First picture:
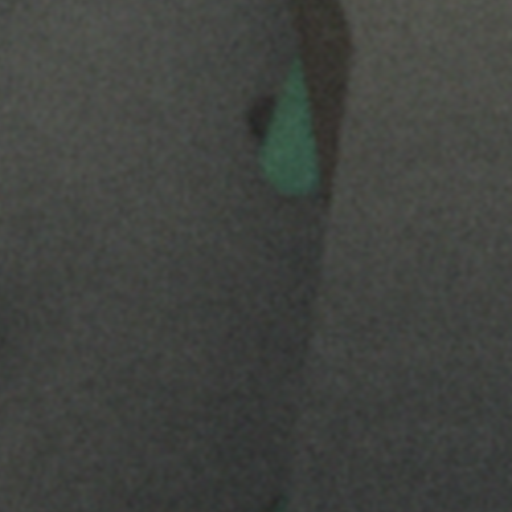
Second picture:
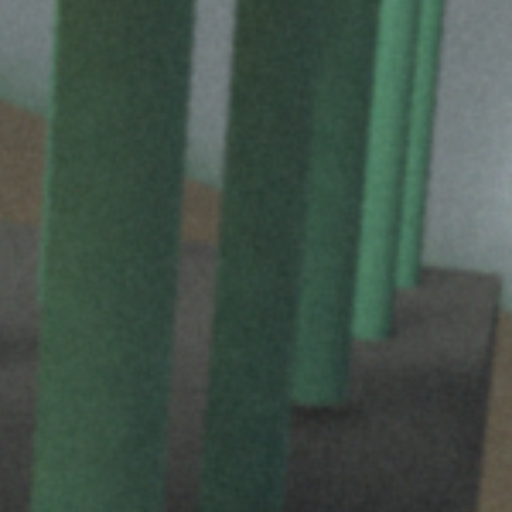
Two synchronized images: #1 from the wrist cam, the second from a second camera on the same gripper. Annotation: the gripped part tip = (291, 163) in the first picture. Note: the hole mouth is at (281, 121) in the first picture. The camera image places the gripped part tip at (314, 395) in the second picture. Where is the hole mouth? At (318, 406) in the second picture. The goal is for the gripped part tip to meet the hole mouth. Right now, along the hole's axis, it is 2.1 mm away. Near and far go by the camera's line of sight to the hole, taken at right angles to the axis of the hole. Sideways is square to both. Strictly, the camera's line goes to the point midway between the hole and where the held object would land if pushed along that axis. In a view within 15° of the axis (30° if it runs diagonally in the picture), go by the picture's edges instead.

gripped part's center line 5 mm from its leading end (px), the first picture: (302, 135)
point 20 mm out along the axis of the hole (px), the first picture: (325, 0)
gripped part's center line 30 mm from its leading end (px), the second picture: (347, 5)
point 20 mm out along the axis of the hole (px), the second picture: (339, 161)
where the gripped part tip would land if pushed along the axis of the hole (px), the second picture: (312, 421)
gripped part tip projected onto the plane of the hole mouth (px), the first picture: (287, 174)

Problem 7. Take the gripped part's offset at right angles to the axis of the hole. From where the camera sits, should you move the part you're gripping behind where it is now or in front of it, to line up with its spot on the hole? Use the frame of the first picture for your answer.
Behind
